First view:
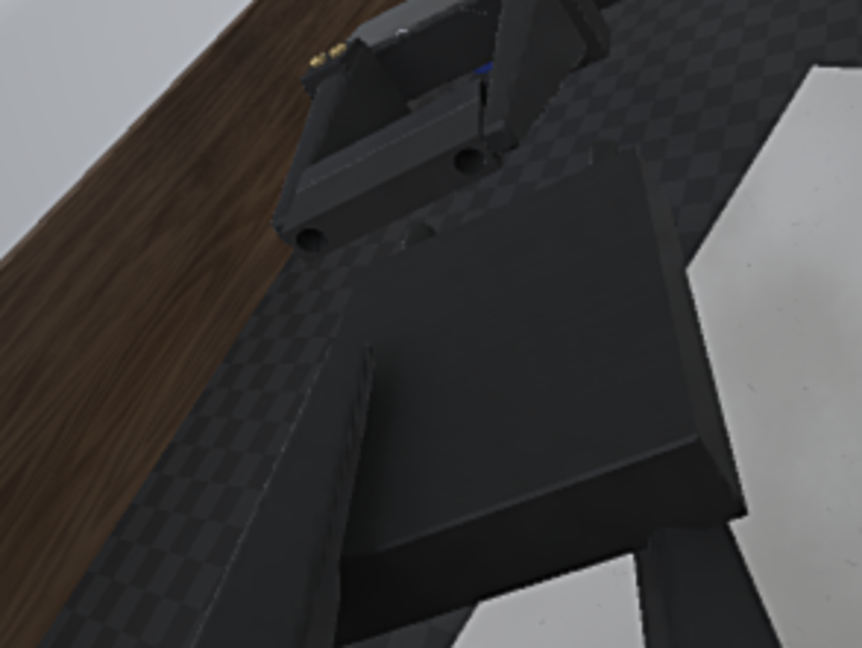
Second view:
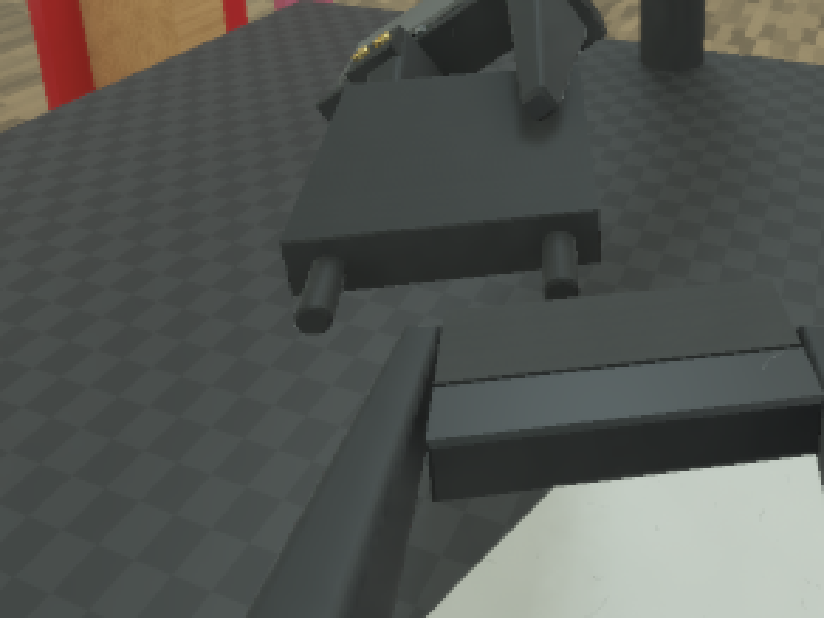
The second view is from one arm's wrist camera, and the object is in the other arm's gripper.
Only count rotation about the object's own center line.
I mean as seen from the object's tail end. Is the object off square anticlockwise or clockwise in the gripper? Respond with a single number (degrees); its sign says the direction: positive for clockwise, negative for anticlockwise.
-30.4

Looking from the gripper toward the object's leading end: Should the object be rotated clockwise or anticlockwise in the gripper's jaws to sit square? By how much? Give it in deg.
Clockwise, 30.4°

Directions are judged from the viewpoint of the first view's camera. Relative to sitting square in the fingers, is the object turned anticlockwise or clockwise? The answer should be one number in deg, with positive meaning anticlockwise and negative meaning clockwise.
30.4
